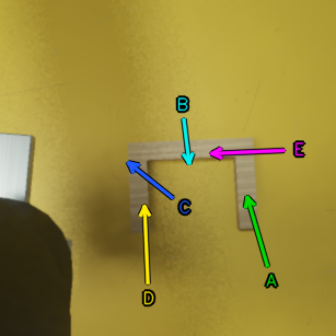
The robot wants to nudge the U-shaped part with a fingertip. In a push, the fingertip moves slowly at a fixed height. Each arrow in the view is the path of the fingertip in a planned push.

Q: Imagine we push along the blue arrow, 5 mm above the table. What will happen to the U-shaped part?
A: It slides, and turns clockwise by about 10° (seen from above).

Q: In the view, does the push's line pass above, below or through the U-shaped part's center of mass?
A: Below it

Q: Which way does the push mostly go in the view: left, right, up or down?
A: left

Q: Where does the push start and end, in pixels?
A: From (172, 197) to (128, 163)
